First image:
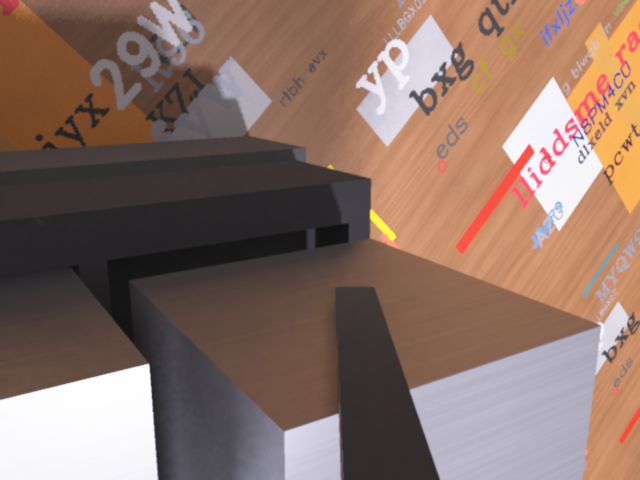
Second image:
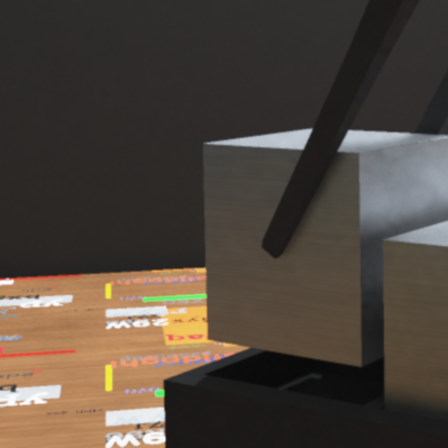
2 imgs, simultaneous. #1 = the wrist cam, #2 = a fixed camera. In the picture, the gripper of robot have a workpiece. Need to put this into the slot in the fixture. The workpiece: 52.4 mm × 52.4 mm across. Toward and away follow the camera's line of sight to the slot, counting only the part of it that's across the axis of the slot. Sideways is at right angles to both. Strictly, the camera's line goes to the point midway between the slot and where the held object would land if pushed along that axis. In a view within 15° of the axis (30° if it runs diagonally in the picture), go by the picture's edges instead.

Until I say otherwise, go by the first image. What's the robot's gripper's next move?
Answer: It's lined up and straight, so guide it straight in.
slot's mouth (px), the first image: (244, 359)
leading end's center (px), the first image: (266, 378)
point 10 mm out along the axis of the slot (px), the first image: (265, 378)
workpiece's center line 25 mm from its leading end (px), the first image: (331, 436)
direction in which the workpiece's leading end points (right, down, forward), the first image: [-0.53, -0.23, 0.82]
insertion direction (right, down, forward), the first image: [-0.53, -0.23, 0.82]
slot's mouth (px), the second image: (336, 364)
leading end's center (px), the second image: (335, 331)
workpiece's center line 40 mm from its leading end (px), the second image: (333, 195)
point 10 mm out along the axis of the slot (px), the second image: (335, 331)
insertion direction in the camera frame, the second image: [0.01, 1.00, 0.08]
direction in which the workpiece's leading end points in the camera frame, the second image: [0.01, 1.00, 0.08]
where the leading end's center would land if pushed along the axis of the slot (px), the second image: (336, 364)
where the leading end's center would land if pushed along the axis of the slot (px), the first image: (245, 360)
